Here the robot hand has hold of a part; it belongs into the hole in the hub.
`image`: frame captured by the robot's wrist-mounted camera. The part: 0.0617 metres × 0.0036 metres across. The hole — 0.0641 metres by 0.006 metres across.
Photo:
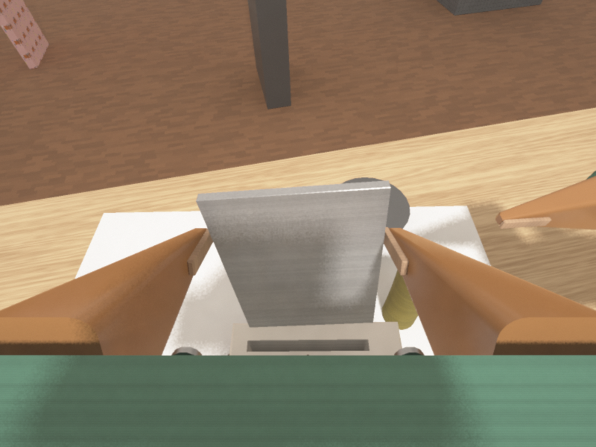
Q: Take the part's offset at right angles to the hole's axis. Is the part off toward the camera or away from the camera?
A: away from the camera

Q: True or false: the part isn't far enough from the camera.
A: False

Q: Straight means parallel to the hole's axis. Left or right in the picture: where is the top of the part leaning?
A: Left

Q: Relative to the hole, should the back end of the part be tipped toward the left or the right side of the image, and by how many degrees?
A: Toward the right side, 4.1 degrees

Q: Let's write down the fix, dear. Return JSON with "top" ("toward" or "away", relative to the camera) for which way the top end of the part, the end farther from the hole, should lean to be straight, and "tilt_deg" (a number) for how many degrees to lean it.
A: {"top": "toward", "tilt_deg": 6.3}

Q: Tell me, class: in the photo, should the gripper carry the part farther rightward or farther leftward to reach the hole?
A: It should carry it farther leftward.
